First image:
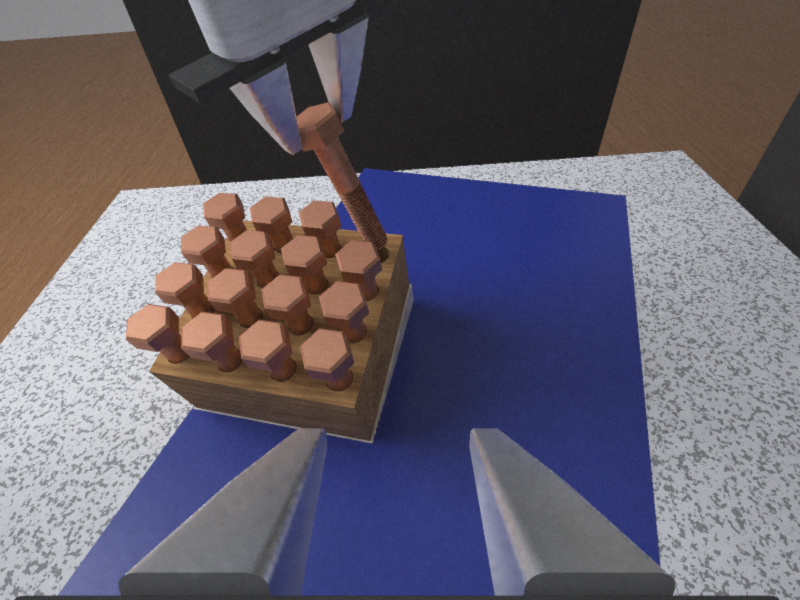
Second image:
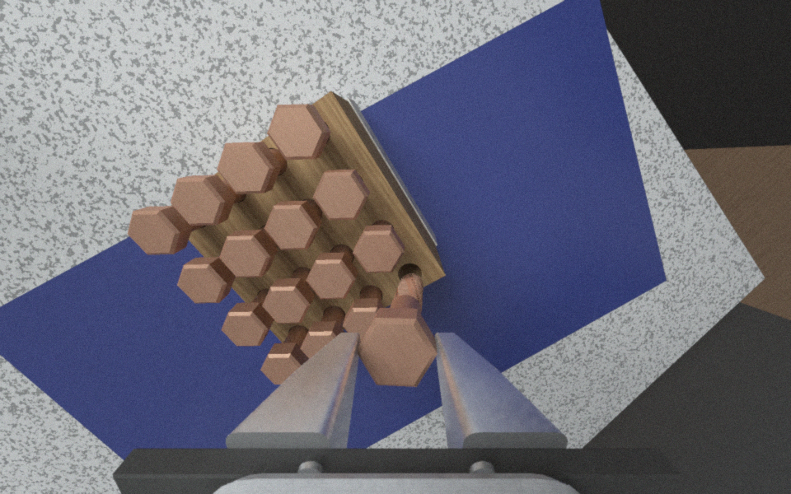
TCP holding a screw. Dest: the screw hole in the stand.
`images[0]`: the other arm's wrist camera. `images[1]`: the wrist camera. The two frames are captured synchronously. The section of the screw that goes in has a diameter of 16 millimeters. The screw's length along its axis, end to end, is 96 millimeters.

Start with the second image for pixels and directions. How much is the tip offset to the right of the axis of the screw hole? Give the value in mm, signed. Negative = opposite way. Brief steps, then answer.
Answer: Tip at (411, 284), screw hole at (409, 274)
Gap along the axis ≈ 12.8 mm
Pushed straight in, it lands at (410, 276)
Its miss has a component of 0.7 px to the right
Scale that way ≈ 1.42 px/mm
Offset = 0.7 / 1.42 = 0.5 mm
=> +0.5
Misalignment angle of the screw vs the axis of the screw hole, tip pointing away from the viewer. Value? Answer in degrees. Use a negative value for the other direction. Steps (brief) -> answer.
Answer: Tip at (411, 284)
50 mm back along its center line: (405, 309)
If it were straight, that would be at (415, 331)
The difference has a component of 20.5 px toward the viewer
At about 1.68 px/mm, that's 20.5 / 1.68 = 12.2 mm
Its rear end leans asin(12.2 / 50) = 14° that way, so its tip points away from the viewer
=> +14
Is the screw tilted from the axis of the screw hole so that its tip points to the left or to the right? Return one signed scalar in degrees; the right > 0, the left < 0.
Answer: +5
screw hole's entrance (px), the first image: (378, 254)
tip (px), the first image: (377, 243)
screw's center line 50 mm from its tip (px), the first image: (347, 185)
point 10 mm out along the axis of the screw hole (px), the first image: (376, 245)
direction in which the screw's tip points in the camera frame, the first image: [0.33, 0.61, 0.72]
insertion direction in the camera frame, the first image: [0.09, 0.57, 0.82]
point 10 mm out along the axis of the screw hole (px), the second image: (410, 280)
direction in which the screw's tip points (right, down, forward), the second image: [0.10, -0.12, 0.99]
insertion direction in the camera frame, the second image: [0.00, -0.35, 0.94]
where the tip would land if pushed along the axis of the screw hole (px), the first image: (380, 255)
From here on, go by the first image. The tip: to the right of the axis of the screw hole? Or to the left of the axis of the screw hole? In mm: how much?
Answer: right, 1.4 mm
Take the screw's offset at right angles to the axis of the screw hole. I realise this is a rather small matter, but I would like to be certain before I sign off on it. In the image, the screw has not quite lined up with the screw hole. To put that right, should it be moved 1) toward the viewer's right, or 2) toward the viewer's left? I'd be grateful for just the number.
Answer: 2
